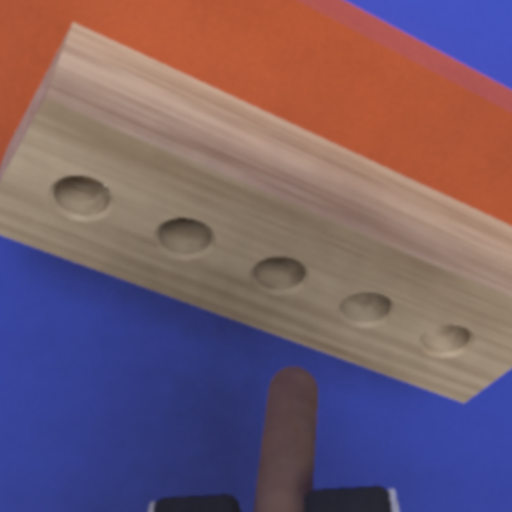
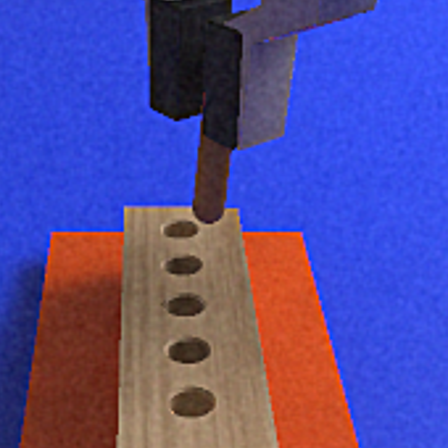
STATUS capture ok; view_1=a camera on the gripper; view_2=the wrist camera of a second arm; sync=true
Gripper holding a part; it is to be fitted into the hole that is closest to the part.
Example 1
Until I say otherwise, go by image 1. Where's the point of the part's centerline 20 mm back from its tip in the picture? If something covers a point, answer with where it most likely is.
[284, 494]
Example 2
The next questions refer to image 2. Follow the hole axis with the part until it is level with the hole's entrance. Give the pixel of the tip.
[204, 303]
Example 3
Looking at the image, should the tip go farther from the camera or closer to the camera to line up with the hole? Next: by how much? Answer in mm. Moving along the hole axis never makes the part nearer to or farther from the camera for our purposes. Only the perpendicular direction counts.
0 mm
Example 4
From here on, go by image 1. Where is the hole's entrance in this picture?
[279, 276]
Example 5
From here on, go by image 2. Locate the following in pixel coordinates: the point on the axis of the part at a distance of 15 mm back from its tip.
[213, 158]
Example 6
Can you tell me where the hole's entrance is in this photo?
[184, 304]
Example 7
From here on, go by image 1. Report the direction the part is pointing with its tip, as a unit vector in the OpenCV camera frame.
[0.09, -0.49, 0.87]
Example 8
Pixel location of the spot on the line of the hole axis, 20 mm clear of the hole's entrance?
[279, 377]
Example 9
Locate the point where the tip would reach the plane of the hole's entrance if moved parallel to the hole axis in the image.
[292, 260]
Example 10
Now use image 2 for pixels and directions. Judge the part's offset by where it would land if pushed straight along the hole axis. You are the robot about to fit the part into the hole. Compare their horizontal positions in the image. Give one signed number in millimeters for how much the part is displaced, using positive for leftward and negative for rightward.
-5 mm
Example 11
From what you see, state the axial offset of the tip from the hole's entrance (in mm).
22 mm
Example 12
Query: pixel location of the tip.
[207, 222]
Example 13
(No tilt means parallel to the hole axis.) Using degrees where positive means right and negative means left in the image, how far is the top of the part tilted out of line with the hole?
4°
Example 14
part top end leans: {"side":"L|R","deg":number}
{"side":"R","deg":4}
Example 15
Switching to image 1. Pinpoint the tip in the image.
[295, 373]
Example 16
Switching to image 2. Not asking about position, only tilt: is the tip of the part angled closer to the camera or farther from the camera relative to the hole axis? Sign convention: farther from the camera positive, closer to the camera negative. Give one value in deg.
-9
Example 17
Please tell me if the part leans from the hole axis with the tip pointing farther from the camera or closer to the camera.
closer
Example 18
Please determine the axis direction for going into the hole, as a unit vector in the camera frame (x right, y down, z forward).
[-0.06, 0.83, 0.55]
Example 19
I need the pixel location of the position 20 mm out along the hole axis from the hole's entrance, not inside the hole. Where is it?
[185, 230]
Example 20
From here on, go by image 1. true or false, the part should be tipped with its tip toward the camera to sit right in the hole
true
